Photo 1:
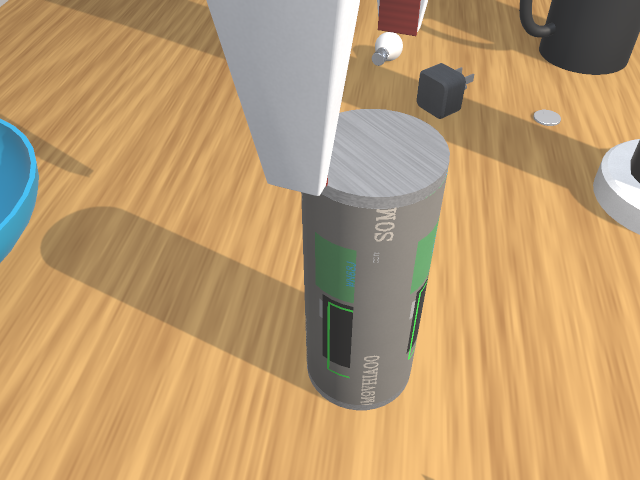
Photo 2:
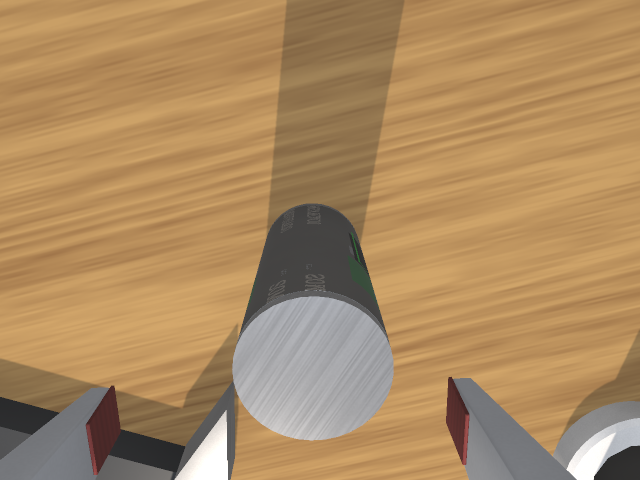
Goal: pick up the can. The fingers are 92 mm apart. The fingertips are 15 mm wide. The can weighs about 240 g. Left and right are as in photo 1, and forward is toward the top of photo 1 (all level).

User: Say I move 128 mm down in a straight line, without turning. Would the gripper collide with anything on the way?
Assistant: Yes.
